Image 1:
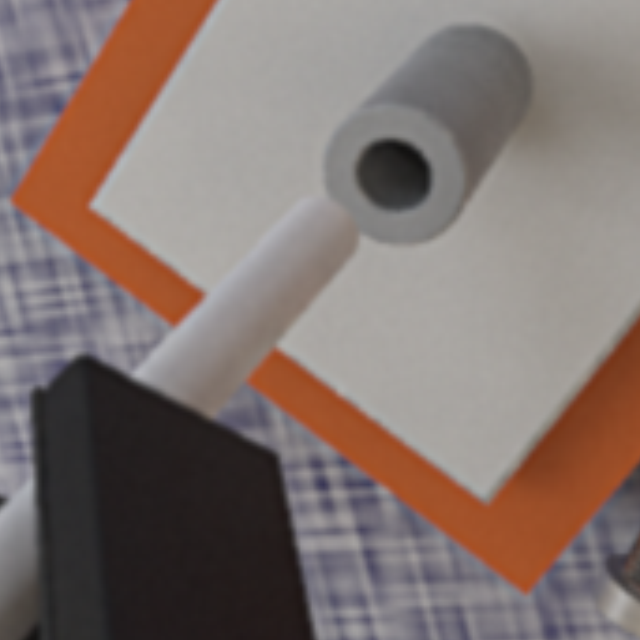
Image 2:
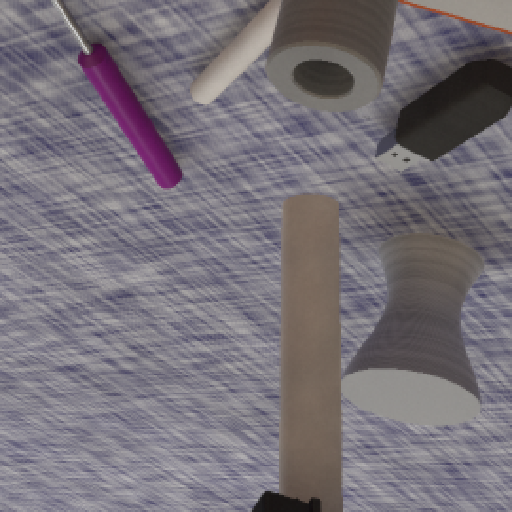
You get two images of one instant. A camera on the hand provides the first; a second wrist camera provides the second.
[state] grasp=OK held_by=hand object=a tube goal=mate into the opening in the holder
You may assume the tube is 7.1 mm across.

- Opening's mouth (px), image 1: (393, 176)
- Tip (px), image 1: (323, 230)
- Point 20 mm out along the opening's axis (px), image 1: (343, 236)
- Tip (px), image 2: (310, 206)
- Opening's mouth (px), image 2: (323, 79)
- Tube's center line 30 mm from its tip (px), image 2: (310, 449)
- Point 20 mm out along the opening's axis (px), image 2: (293, 215)
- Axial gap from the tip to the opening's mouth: 17.1 mm
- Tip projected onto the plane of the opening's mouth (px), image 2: (334, 91)
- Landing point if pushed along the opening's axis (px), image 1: (367, 180)
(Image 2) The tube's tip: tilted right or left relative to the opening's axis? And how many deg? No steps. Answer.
Left, 11°
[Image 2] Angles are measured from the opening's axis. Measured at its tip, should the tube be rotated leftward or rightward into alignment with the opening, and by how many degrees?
Rightward, 11°
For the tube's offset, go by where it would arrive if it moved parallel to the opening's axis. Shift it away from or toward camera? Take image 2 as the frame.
Toward
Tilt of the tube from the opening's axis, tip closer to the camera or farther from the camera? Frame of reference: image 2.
Closer
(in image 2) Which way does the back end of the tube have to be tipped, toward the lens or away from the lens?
Toward the lens
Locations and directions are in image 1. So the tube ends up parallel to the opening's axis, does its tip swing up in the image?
No
